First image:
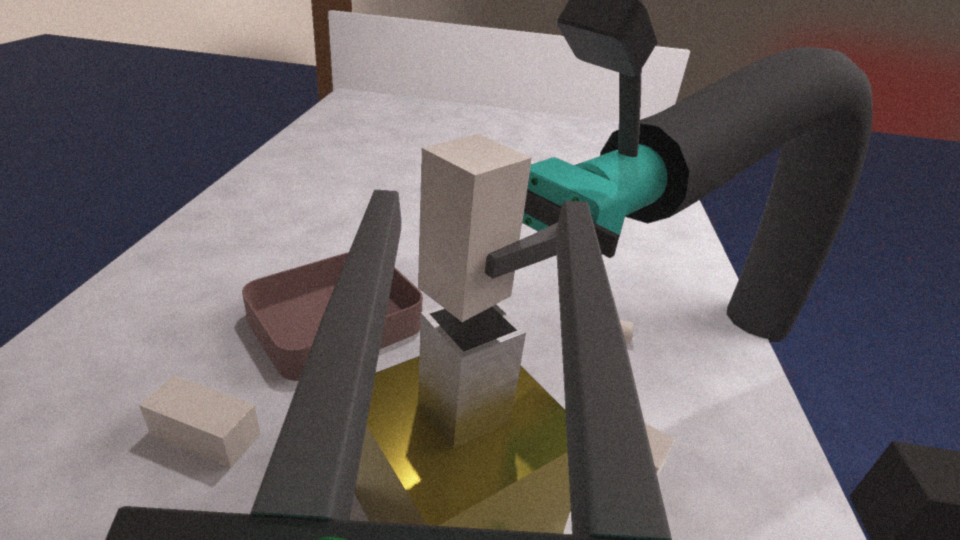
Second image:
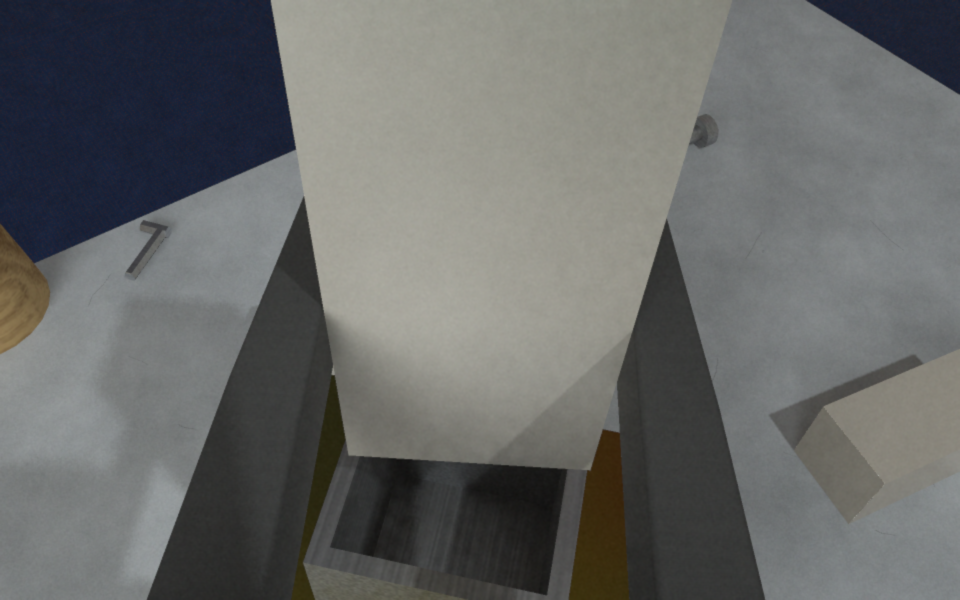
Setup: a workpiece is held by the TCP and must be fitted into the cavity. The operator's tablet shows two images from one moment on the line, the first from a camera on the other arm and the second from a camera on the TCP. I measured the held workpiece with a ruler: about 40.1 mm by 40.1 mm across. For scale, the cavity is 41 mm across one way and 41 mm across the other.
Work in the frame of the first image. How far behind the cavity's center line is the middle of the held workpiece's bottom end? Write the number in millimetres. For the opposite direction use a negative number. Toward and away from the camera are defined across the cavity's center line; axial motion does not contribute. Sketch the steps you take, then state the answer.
The first image: bottom at (464,292), cavity at (472,322)
The second image: bottom at (475,362), cavity at (461,472)
Let g be the gap along the axis, d the offset away from the first image's camera, and s the offset to the right in the first image
s ≈ -6.9 mm
In the first image it looks 17.3 mm out along the axis: 0.77 g + 0.63 d + 0.01 s = 17.3
In the second image it looks 19.4 mm out along the axis: 0.45 g - 0.65 d - 0.61 s = 19.4
Solving: g = 26.6 mm, d = -5.0 mm
=> -5.0
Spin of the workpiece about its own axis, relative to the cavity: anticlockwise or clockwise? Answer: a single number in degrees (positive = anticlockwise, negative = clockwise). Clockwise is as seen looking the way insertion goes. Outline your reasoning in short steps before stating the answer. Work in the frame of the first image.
Across its bottom, its midline runs from (443,277) to (487,308)
Matched to the cavity, that would run from (447,275) to (483,310)
So it's rolled about 9° anticlockwise
=> 9
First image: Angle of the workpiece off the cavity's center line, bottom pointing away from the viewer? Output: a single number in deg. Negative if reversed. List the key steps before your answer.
If it were straight, the workpiece would be seen about 54° from end-on
It's seen about 54° from end-on
Its rear end leans 54 - 54 = 0°
=> 0
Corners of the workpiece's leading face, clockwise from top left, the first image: (417,288), (466,266), (511,296), (462,322)
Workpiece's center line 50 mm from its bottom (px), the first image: (470,219)
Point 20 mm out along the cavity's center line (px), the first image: (475,297)
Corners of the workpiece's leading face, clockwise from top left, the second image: (377,270), (583,283), (590,470), (348,455)
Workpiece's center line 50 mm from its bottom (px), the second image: (488,154)
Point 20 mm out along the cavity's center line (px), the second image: (463,421)
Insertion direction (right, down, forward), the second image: [-0.03, 0.62, 0.79]
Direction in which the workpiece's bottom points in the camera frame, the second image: [-0.03, 0.62, 0.79]
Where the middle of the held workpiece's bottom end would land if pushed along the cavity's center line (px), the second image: (471,435)
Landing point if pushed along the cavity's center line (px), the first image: (461,326)
